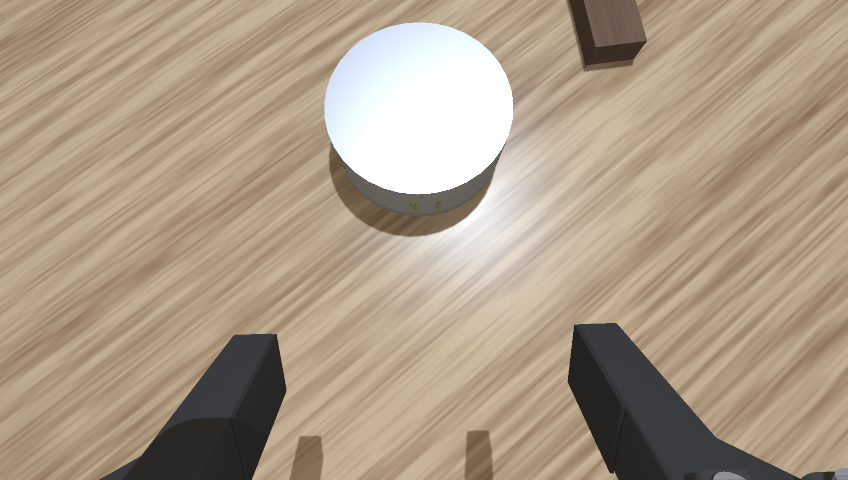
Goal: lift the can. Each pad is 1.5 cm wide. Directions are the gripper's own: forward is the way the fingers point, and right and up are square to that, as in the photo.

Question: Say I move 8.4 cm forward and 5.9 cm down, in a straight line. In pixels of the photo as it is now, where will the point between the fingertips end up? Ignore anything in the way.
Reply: (426, 349)

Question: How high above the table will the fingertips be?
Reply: 1.6 cm

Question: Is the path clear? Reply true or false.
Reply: true

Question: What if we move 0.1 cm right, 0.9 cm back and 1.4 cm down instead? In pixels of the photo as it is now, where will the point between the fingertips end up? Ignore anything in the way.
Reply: (435, 439)

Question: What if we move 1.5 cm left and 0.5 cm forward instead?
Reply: (359, 347)
